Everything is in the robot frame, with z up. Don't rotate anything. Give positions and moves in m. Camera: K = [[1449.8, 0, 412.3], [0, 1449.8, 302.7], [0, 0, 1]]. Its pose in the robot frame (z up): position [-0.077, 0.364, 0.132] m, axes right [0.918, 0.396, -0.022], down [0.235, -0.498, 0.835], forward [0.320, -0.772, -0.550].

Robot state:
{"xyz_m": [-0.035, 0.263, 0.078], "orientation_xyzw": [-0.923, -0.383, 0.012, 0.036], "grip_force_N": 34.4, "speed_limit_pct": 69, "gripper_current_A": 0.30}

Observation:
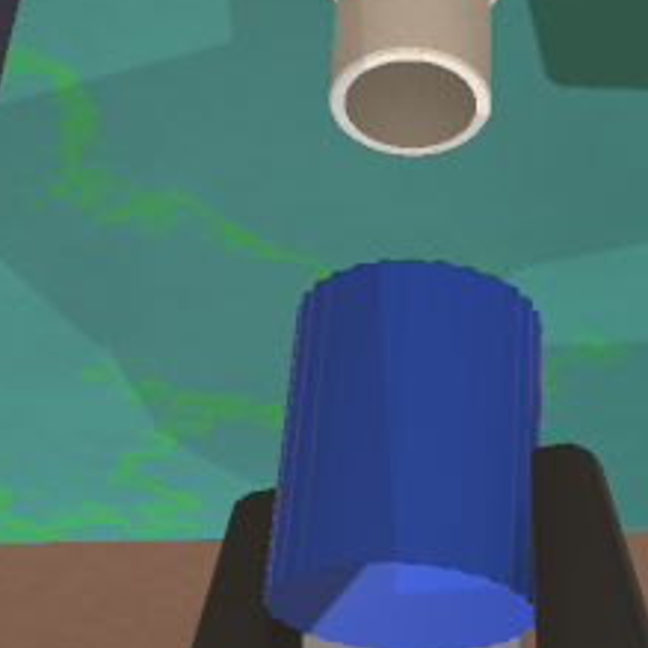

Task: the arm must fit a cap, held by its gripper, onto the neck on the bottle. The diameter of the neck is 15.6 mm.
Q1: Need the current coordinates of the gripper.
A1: [-0.035, 0.263, 0.078]
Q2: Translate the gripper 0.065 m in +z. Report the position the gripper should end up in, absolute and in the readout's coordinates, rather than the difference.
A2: [-0.035, 0.263, 0.143]
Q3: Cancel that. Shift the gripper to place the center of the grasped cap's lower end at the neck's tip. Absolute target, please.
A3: [-0.036, 0.263, 0.053]
